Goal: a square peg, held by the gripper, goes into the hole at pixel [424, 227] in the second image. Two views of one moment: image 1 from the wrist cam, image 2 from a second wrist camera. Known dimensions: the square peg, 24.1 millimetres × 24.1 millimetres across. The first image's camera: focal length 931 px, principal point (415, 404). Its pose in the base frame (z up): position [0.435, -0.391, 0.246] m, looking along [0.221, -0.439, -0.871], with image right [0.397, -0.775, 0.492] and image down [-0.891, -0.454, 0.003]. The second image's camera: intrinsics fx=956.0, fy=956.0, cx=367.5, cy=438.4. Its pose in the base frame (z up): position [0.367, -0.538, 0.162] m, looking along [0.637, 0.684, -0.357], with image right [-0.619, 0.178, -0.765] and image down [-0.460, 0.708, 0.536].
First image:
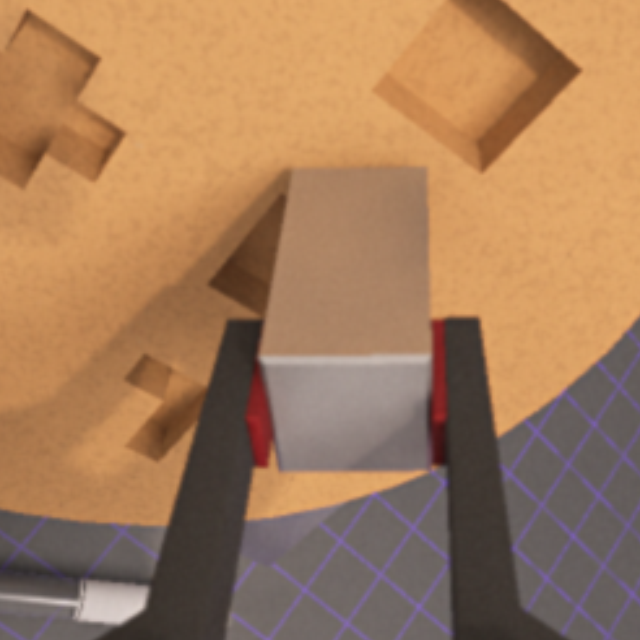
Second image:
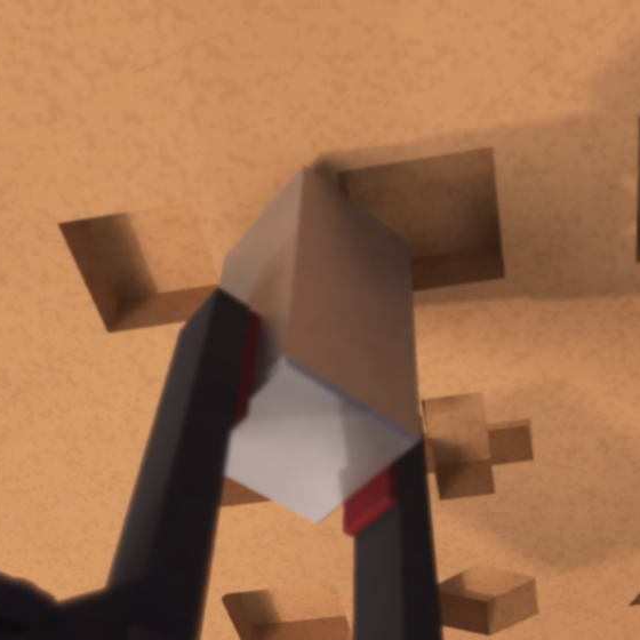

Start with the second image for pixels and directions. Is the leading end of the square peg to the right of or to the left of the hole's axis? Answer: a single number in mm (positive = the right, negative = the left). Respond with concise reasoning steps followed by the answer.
Tip at (316, 247), hole at (424, 227)
Gap along the axis ≈ 3.0 mm
Pushed straight in, it lands at (317, 238)
Its miss has a component of 107.2 px to the left
Scale that way ≈ 5.43 px/mm
Offset = 107.2 / 5.43 = 19.7 mm
Final answer: -19.7
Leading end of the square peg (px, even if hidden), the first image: (363, 222)
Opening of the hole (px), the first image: (300, 276)
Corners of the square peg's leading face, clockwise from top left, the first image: (298, 169), (423, 168), (424, 271), (309, 272)
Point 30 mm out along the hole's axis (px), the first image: (285, 377)
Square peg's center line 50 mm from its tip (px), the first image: (351, 408)
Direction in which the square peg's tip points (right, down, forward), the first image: [0.00, -0.70, 0.72]
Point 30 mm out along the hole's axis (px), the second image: (432, 327)
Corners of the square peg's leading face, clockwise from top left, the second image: (304, 168), (403, 241), (326, 317), (230, 254)
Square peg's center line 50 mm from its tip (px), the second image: (303, 437)
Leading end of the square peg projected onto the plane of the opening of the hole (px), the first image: (364, 214)
